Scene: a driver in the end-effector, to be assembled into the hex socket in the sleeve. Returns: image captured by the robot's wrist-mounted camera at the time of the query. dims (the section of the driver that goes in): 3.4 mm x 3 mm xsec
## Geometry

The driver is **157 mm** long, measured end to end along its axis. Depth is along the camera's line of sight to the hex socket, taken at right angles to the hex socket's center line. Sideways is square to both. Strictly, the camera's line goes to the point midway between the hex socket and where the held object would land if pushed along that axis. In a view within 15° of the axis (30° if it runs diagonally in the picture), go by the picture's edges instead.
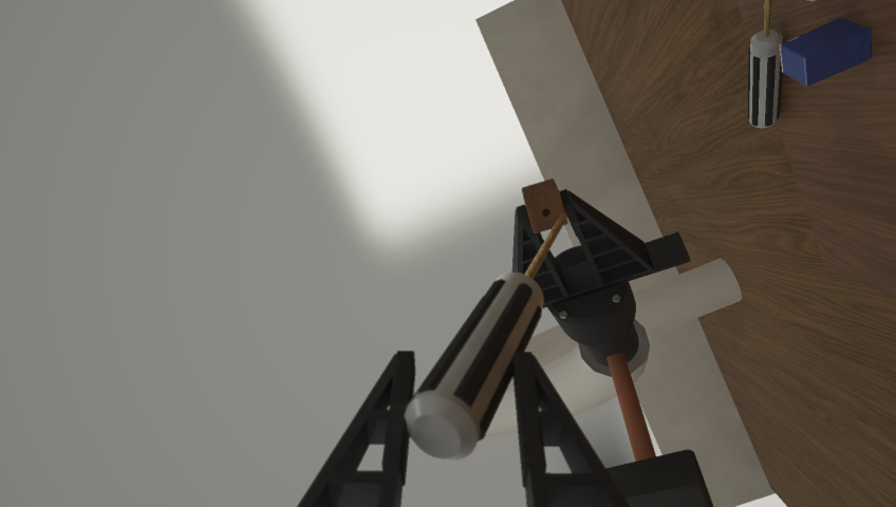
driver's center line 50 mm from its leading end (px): (539, 258)
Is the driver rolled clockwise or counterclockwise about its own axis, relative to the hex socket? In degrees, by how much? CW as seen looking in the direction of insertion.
Unclear from this view: probably between 6.0 degrees clockwise and 30.0 degrees counterclockwise. A closer look or another angle would help.
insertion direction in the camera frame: [0.05, -0.36, 0.93]
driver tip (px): (563, 216)
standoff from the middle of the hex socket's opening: 10.7 mm
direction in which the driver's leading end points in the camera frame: [0.35, -0.37, 0.86]
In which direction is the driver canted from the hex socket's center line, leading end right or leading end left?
right
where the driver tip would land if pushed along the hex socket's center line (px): (560, 209)
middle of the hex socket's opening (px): (546, 212)
